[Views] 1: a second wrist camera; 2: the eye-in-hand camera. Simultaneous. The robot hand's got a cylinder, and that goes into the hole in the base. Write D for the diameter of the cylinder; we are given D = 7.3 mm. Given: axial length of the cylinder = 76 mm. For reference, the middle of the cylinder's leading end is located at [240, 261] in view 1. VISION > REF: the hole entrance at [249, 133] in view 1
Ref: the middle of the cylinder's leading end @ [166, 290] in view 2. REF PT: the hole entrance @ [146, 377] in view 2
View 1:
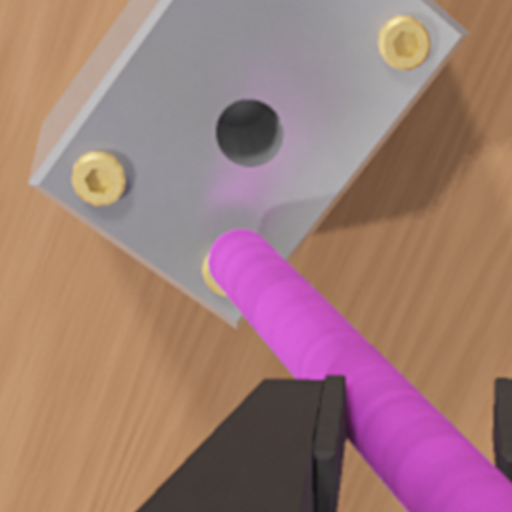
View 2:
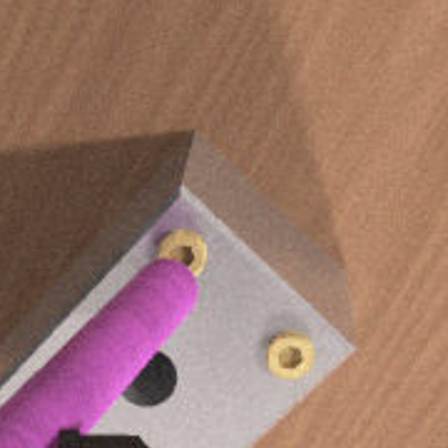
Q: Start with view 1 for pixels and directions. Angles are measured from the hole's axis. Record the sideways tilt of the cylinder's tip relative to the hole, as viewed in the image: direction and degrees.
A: Left, 11°
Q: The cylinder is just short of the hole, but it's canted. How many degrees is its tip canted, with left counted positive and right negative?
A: +11°
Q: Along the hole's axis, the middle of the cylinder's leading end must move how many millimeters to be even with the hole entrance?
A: 6 mm
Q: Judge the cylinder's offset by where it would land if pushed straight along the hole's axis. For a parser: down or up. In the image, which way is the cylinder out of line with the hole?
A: down
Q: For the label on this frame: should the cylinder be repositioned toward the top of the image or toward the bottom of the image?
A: Top
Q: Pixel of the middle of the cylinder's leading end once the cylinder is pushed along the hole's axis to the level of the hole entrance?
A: [237, 245]
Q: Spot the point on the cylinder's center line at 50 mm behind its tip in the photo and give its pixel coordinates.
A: [392, 426]
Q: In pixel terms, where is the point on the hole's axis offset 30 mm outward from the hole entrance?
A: [272, 204]
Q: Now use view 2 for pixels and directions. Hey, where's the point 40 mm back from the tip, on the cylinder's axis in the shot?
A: [50, 415]
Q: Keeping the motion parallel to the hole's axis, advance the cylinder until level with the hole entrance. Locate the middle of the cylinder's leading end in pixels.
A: [170, 275]
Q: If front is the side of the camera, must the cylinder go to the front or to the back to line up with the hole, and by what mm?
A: To the back, 13 mm.
